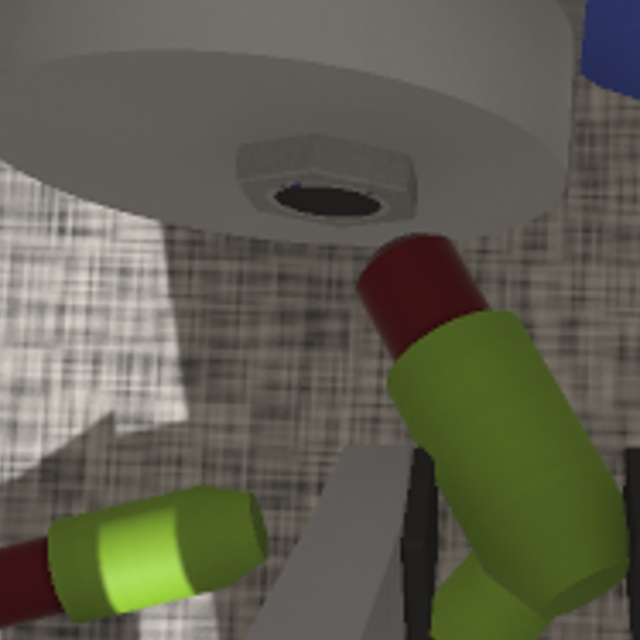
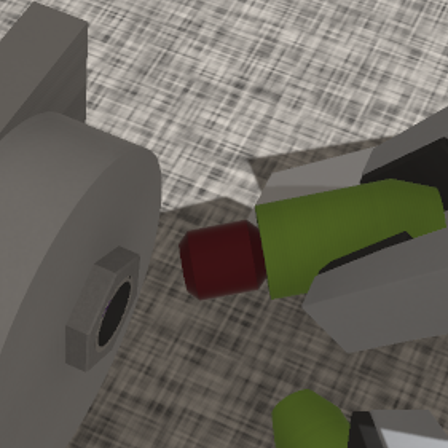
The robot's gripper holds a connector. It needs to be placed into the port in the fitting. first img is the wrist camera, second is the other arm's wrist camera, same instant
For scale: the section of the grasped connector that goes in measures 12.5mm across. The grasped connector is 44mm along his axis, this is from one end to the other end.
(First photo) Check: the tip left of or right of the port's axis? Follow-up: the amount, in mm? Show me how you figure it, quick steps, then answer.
Tip at (399, 258), port at (328, 202)
Gap along the axis ≈ 8.2 mm
Pushed straight in, it lands at (403, 187)
Its miss has a component of 74.5 px right
Scale that way ≈ 8.64 px/mm
Offset = 74.5 / 8.64 = 8.6 mm
Final answer: 8.6 mm right
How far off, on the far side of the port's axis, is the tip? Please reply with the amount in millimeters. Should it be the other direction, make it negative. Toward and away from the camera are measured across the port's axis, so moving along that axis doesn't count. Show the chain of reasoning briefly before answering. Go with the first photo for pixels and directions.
The first photo: tip at (399, 258), port at (328, 202)
The second photo: tip at (183, 267), port at (114, 314)
Let g be the gap along the axis, d the offset away from the first photo's camera, and s the offset to the right in the first photo
s ≈ 8.6 mm
In the first photo it looks 5.4 mm out along the axis: 0.96 g + 0.28 d - 0.01 s = 5.4
In the second photo it looks -12.2 mm across the axis (down is positive): 0.67 d - 0.74 s = -12.2
Solving: g = 8.3 mm, d = -8.7 mm
Final answer: -8.7
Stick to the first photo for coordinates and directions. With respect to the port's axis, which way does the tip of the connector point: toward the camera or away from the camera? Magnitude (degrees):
20° away
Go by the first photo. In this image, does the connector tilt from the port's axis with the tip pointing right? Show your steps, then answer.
Tip at (399, 258)
30 mm back along its center line: (521, 476)
If it were straight, that would be at (380, 522)
The difference has a component of 131.5 px right
At about 9.21 px/mm, that's 131.5 / 9.21 = 14.3 mm
Its tail end leans asin(14.3 / 30) = 28° that way, so its tip points left
Final answer: no
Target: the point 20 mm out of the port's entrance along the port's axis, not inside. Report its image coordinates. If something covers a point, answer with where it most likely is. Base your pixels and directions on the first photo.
(315, 366)
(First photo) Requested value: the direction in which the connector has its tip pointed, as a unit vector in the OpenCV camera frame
[-0.47, -0.82, 0.33]
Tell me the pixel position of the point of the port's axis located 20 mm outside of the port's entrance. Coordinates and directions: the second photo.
(216, 358)
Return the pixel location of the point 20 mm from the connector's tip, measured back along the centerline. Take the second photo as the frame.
(297, 246)
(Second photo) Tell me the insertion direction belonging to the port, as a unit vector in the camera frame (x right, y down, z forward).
[-0.89, -0.41, 0.22]
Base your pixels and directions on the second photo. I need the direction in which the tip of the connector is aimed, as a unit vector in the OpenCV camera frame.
[-0.98, 0.17, 0.14]
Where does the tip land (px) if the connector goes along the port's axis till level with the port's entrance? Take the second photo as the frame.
(141, 250)
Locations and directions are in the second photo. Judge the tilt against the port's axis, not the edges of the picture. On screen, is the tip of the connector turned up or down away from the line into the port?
down
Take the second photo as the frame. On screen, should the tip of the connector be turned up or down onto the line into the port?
up
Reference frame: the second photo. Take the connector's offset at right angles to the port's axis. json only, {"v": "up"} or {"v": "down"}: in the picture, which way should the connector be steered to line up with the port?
{"v": "down"}
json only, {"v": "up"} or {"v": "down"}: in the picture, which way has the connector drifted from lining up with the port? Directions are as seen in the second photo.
{"v": "up"}
